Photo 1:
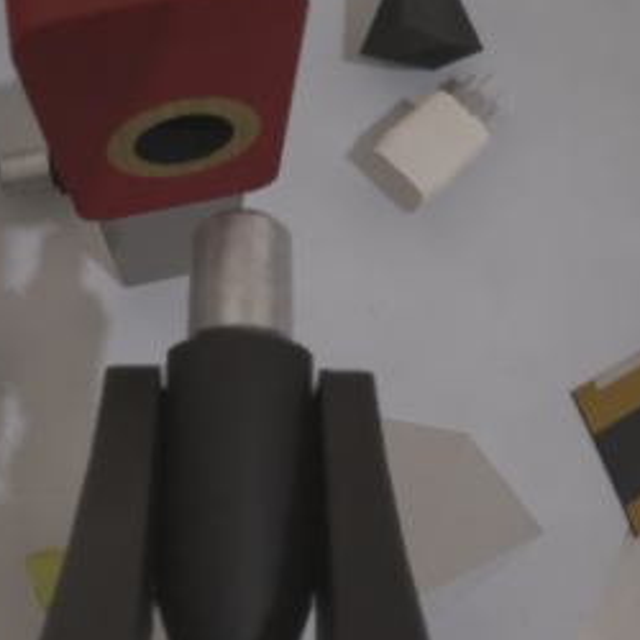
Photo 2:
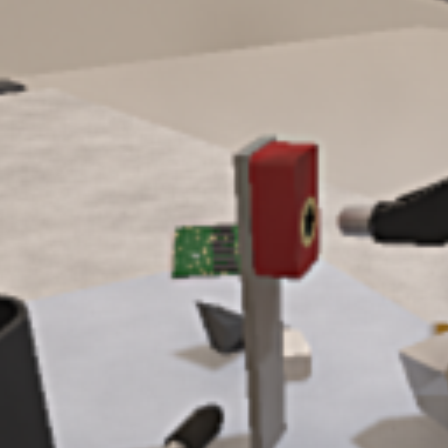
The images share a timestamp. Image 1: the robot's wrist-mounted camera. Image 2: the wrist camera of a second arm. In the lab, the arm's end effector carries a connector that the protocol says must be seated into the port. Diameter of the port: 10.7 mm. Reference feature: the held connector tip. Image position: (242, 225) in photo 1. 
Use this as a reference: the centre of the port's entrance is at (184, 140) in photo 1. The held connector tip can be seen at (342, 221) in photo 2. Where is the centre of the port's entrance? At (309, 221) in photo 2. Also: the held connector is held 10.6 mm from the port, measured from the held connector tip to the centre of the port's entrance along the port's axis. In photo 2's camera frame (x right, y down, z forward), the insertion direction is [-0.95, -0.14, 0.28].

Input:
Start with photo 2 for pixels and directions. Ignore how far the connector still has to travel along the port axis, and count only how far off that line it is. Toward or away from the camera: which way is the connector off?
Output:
Away from the camera
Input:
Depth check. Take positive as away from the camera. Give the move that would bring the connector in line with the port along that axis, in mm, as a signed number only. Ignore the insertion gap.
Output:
-3.6
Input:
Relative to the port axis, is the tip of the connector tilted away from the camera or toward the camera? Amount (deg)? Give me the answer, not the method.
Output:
Away, 16°
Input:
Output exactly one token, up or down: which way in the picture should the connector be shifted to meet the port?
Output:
down
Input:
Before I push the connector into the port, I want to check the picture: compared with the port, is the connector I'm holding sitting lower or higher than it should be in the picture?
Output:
higher
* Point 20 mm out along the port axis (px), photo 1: (225, 322)
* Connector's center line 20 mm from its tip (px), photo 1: (238, 422)
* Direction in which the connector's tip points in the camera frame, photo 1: [0.02, -0.94, 0.35]
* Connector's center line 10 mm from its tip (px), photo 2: (368, 222)
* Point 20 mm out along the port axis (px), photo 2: (366, 227)
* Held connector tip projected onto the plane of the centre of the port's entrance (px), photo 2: (312, 218)
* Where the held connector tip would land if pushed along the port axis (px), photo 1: (219, 134)
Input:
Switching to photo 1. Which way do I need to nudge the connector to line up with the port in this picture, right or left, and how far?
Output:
Left, 3.7 mm
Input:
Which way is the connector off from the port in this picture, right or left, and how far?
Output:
Right, 3.7 mm
